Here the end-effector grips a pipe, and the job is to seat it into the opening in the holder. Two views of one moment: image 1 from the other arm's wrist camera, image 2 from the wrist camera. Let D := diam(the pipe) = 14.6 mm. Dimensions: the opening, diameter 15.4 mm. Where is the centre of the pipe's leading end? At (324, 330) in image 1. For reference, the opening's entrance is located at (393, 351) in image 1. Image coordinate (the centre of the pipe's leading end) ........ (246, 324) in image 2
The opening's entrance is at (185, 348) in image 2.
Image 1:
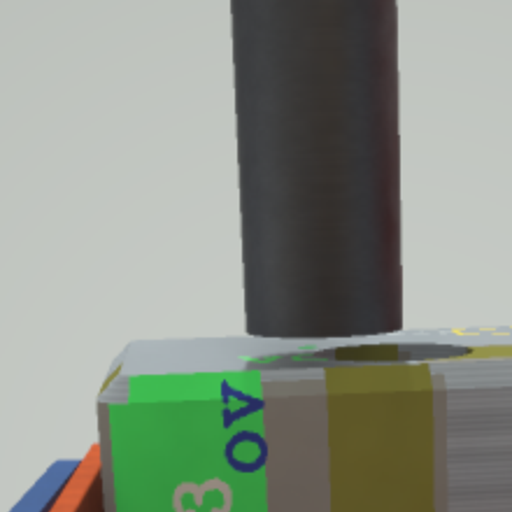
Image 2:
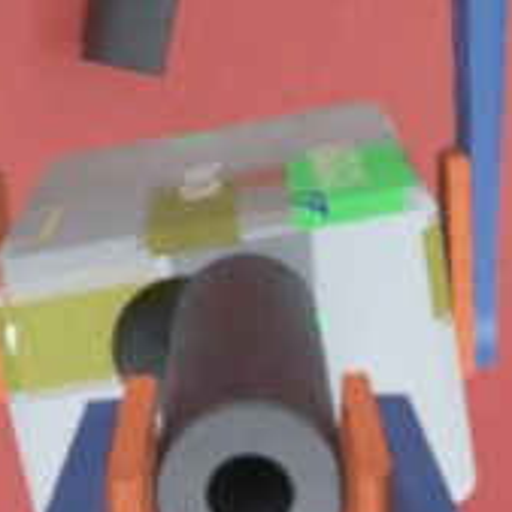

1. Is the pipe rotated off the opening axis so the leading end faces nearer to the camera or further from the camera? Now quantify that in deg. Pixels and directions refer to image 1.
0°

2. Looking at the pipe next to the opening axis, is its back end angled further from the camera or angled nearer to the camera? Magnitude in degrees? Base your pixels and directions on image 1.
0°

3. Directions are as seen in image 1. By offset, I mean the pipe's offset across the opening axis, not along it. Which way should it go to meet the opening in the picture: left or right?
Right

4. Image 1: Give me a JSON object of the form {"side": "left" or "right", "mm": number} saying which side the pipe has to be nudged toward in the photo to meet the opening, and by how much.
{"side": "right", "mm": 6.4}

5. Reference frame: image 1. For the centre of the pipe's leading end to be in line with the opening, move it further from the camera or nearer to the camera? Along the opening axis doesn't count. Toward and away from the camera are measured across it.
Further
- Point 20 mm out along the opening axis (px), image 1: (388, 134)
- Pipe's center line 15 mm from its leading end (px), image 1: (319, 163)
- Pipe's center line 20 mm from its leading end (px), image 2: (247, 380)
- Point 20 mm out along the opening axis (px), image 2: (179, 406)
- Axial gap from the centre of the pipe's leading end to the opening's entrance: 2.5 mm
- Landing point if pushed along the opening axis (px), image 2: (246, 318)
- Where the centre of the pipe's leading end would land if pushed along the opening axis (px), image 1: (325, 357)
